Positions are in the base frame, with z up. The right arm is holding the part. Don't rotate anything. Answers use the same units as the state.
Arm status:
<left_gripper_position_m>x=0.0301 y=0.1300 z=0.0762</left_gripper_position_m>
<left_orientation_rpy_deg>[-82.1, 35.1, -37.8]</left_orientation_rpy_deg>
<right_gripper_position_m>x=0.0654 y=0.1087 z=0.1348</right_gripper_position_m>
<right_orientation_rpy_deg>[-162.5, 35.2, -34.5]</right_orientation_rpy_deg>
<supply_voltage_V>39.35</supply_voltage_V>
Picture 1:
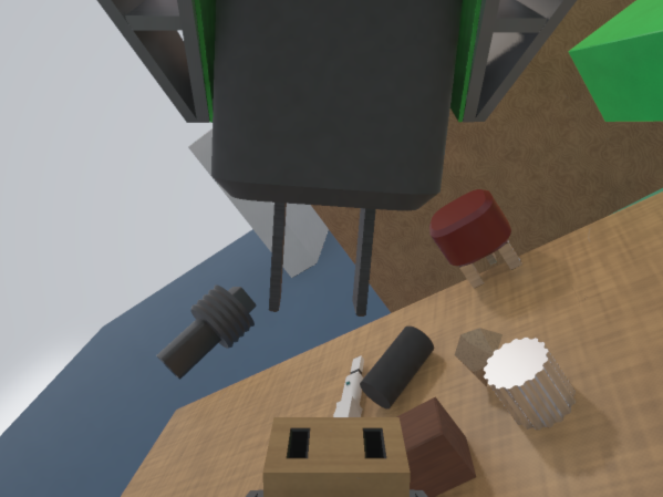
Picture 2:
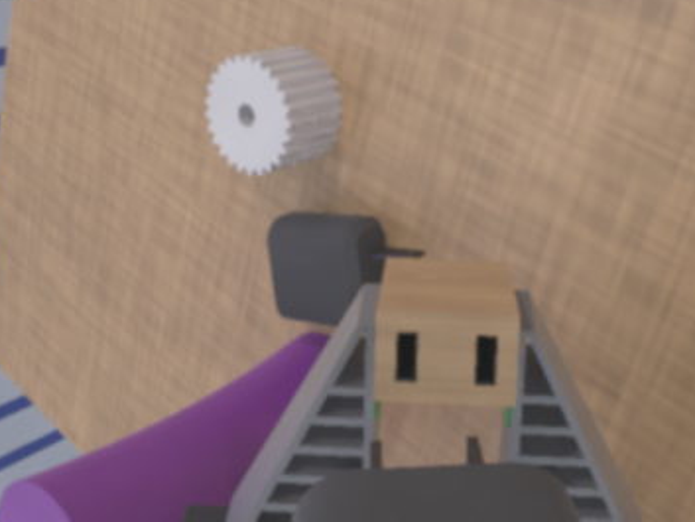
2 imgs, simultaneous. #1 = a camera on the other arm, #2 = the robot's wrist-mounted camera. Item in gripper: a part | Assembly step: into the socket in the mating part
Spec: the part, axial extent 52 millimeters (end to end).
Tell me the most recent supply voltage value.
39.35 V
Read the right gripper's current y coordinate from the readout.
0.1087 m
